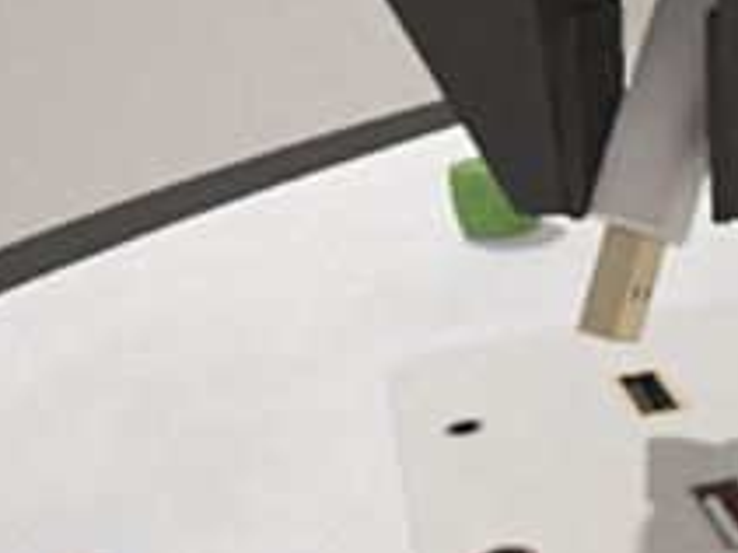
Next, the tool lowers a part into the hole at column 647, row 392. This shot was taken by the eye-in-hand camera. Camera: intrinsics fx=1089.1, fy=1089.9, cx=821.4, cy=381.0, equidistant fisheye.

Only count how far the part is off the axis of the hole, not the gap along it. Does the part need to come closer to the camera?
No.
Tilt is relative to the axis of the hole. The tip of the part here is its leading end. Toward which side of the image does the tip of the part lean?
Left
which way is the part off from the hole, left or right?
left
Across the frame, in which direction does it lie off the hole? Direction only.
left
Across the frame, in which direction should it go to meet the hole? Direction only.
right
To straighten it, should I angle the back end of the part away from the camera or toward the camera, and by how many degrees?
Toward the camera, 18 degrees
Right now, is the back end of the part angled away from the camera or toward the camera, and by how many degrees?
Away from the camera, 18 degrees
